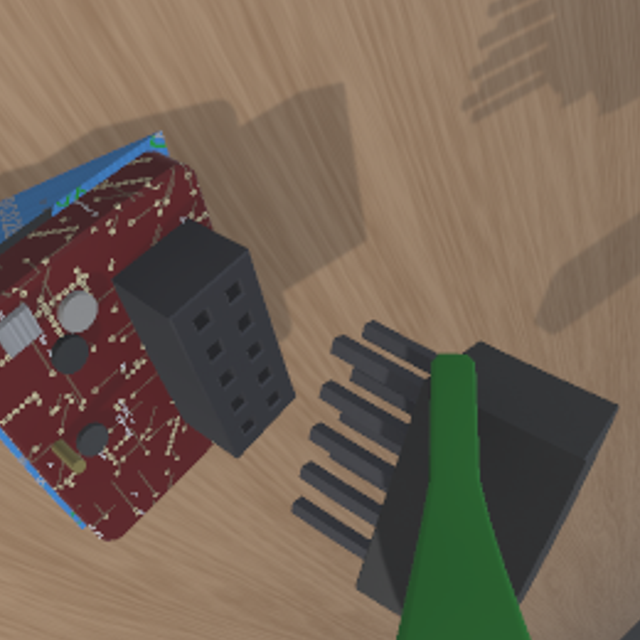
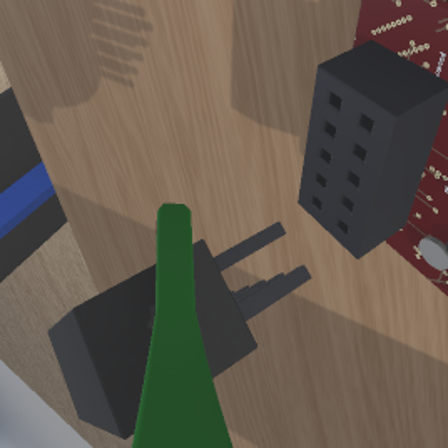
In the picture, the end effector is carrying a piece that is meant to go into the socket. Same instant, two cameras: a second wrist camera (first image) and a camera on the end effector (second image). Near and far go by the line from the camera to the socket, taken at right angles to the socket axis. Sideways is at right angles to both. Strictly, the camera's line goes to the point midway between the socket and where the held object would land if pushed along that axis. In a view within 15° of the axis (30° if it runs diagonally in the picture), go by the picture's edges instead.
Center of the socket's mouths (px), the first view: (242, 364)
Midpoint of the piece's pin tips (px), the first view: (329, 421)
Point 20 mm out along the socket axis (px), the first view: (324, 413)
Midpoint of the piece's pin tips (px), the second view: (254, 266)
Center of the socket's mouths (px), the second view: (337, 167)
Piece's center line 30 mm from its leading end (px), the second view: (121, 346)
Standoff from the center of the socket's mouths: 26.3 mm
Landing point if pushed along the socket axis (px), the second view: (347, 206)
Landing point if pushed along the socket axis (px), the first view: (214, 351)
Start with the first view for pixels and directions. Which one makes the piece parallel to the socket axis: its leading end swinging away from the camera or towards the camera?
Away
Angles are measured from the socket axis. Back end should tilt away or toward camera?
toward
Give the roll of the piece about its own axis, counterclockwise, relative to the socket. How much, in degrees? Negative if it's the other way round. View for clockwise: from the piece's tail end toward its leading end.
-29
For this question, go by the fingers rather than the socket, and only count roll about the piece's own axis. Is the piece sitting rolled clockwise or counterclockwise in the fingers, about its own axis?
Clockwise
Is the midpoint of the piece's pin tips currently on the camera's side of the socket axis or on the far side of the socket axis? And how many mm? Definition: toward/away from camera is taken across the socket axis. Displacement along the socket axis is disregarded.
Camera's side, 9.5 mm
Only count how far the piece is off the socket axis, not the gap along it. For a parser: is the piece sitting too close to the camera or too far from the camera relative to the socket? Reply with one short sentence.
It is too close to the camera.
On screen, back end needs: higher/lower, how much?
Higher, 2°
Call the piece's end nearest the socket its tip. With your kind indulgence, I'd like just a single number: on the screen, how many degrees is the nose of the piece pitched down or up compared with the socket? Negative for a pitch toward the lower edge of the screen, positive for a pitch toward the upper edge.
+2°
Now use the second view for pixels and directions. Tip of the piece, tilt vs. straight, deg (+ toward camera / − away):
-4°
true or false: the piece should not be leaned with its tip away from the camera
true
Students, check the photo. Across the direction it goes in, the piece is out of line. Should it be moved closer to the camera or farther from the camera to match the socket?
Closer
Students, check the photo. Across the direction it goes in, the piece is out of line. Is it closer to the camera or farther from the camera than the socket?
Farther
